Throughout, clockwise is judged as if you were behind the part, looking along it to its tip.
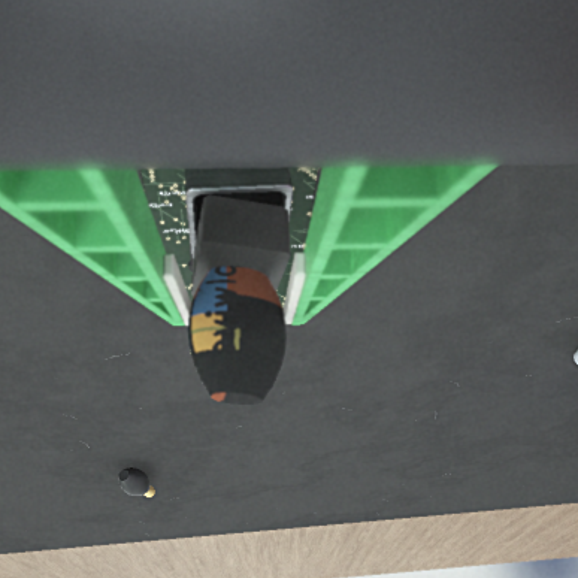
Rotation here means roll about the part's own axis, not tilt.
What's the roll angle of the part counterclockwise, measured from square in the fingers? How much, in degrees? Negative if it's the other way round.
-12
